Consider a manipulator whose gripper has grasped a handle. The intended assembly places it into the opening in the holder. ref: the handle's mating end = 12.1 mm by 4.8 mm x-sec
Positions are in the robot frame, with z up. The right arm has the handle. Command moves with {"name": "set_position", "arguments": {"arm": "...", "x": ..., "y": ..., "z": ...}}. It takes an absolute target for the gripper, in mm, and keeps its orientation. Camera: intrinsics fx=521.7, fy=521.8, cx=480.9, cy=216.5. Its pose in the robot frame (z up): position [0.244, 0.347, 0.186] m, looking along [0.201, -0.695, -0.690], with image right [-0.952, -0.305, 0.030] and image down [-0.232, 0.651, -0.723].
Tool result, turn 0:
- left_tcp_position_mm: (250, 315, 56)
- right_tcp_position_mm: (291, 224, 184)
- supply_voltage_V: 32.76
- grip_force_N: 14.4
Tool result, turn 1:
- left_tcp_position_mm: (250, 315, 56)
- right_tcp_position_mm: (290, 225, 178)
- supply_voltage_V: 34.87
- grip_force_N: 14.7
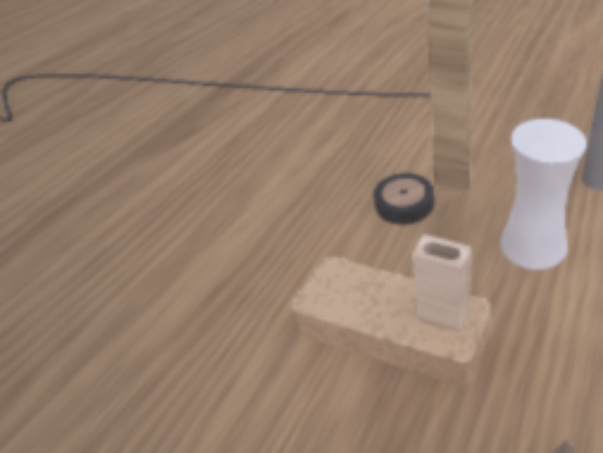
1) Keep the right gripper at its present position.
{"name": "set_position", "arguments": {"arm": "right", "x": 290, "y": 225, "z": 178}}
